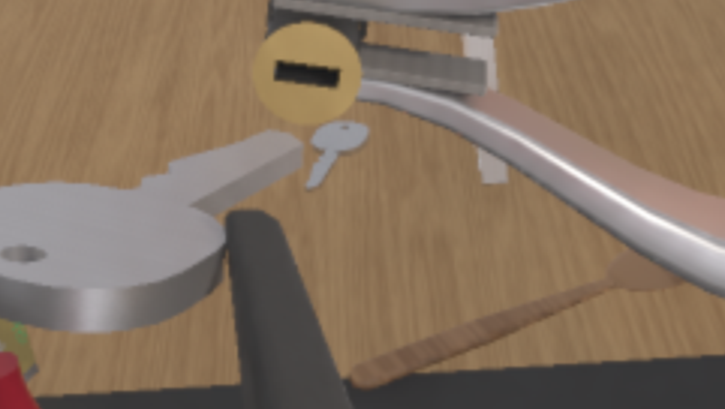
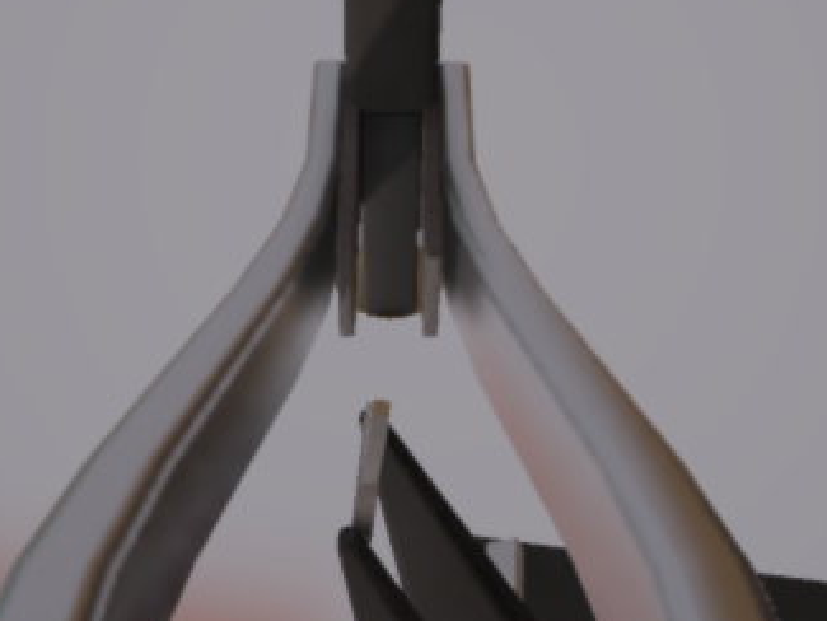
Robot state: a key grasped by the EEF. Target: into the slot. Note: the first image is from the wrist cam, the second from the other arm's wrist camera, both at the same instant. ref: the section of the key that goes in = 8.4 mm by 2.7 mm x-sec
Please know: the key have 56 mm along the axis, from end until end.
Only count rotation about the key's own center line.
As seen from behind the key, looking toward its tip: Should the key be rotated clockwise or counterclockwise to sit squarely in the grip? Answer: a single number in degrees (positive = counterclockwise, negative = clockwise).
+3
